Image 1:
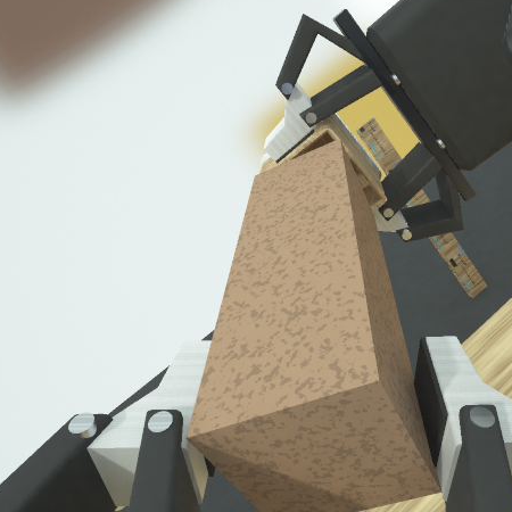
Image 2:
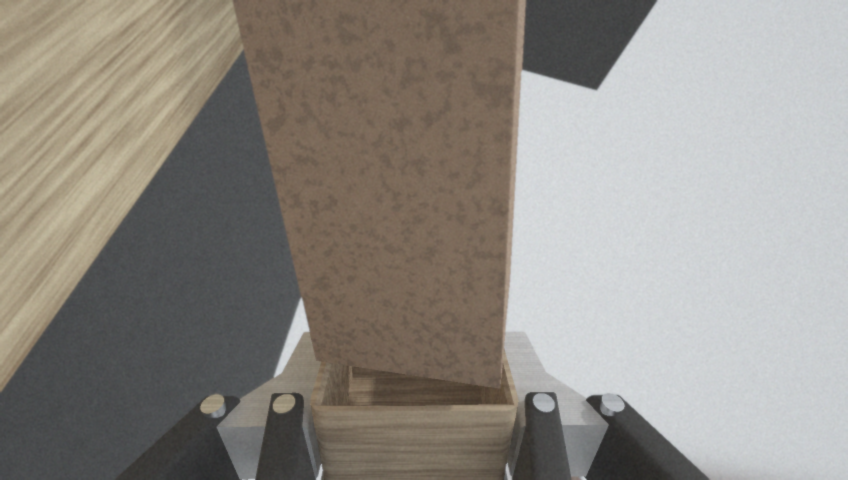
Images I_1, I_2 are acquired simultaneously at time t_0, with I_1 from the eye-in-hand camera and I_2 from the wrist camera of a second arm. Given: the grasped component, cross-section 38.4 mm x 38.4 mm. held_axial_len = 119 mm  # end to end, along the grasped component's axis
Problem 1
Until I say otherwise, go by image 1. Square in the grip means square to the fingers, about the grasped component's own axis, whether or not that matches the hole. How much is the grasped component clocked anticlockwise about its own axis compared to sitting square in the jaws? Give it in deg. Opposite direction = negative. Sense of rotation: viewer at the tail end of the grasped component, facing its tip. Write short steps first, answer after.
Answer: Across its tip, its midline runs from (275, 212) to (358, 178)
Square in the fingers, that would run from (271, 197) to (361, 195)
So it's rolled about 23° anticlockwise
Answer: 23
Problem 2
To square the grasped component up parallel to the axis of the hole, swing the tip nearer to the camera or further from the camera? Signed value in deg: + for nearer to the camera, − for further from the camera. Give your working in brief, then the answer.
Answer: If it were straight, the grasped component would be seen about 23° from end-on
It's seen about 27° from end-on
Its tail end leans 27 - 23 = 4° further from the camera, so its tip points nearer to the camera
Answer: -4
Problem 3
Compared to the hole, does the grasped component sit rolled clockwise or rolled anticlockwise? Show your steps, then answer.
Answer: Across its tip, its midline runs from (275, 212) to (358, 178)
Matched to the hole, that would run from (282, 221) to (352, 169)
So it's rolled about 15° clockwise
Answer: clockwise
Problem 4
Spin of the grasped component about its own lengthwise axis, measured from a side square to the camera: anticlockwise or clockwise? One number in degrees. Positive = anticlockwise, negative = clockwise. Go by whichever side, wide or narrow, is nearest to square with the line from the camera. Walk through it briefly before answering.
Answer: Across its tip, its midline runs from (275, 212) to (358, 178)
Square to the camera, that would run from (271, 197) to (361, 195)
So it's rolled about 23° anticlockwise
Answer: 23
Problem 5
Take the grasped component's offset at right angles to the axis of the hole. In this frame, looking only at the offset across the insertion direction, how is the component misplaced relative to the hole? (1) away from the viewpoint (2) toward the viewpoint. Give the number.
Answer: 2
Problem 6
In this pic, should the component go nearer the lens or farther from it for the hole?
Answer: Farther
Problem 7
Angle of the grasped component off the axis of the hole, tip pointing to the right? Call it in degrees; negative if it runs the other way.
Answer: -1
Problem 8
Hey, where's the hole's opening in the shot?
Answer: (320, 193)
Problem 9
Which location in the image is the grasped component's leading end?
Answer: (316, 196)
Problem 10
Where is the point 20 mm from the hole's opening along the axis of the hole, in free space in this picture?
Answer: (320, 213)
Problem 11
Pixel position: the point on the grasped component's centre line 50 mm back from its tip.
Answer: (317, 264)
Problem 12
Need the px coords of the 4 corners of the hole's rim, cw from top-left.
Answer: (258, 187), (327, 132), (382, 199), (314, 247)
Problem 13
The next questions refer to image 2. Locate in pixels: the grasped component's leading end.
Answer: (425, 315)
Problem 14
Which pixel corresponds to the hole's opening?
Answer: (415, 336)
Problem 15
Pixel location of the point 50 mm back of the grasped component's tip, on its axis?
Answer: (411, 97)
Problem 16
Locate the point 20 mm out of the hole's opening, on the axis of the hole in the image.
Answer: (415, 268)
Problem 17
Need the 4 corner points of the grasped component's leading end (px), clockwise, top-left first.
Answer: (378, 268), (510, 280), (500, 388), (316, 360)
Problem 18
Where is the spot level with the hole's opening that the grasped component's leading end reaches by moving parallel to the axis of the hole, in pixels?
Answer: (425, 335)
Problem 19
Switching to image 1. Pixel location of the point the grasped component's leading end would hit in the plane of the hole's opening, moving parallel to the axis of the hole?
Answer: (316, 190)
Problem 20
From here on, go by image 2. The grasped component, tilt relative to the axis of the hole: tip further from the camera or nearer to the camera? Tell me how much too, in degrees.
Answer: nearer, 1 deg
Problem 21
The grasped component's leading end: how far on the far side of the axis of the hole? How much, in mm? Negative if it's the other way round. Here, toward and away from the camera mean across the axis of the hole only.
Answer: 0.4
